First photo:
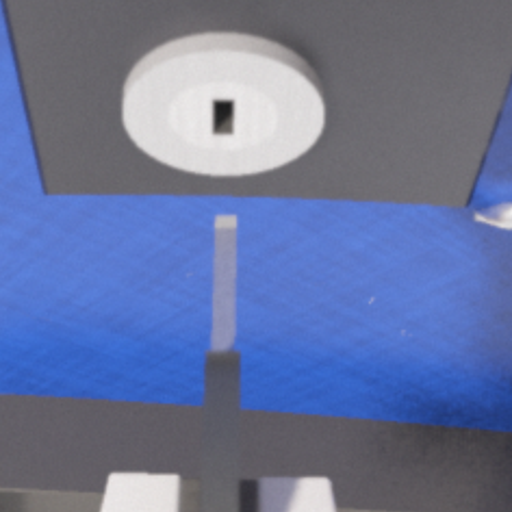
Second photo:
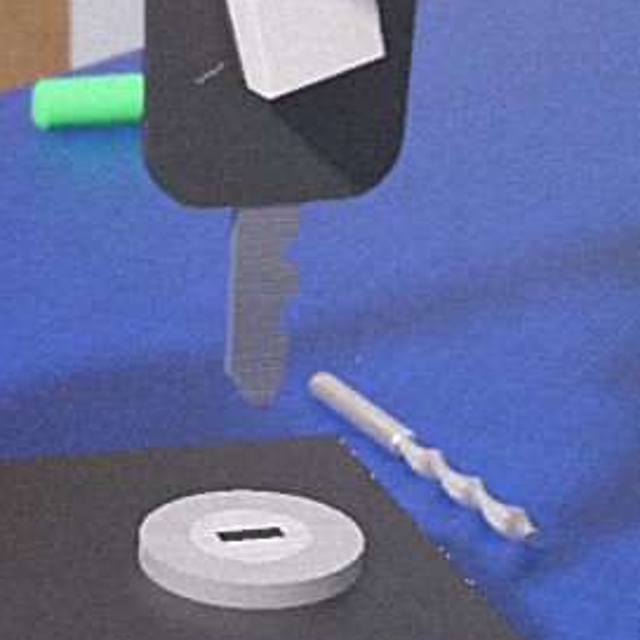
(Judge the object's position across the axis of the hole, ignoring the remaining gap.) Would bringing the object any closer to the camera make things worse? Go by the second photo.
No

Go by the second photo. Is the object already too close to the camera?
No

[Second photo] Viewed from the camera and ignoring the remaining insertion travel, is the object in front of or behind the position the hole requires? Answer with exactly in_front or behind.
behind
